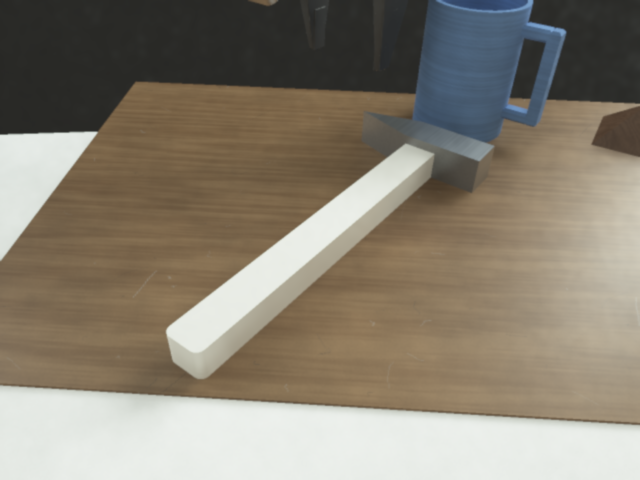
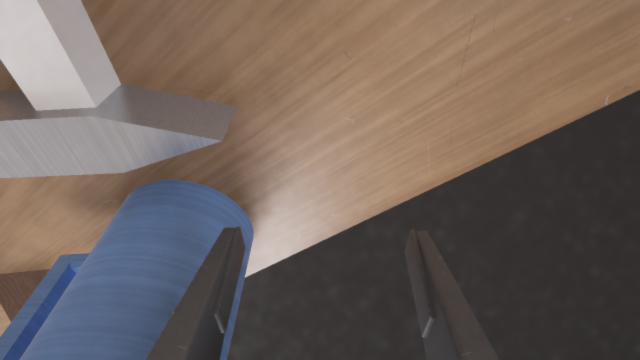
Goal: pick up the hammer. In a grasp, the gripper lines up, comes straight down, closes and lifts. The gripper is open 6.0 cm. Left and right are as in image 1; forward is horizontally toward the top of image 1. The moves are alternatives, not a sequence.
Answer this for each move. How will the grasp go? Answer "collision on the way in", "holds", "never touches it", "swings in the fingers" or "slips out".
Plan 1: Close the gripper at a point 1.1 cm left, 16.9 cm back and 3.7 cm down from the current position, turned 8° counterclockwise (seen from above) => swings in the fingers
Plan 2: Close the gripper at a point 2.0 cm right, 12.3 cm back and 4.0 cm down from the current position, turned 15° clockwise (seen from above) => swings in the fingers
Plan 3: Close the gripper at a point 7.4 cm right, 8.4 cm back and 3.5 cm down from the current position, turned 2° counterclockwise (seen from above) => collision on the way in
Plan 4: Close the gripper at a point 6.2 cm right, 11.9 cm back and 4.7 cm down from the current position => collision on the way in
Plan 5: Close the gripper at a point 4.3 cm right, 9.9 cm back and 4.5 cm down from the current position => holds
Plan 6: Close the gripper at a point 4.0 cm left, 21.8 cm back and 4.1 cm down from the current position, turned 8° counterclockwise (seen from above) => swings in the fingers
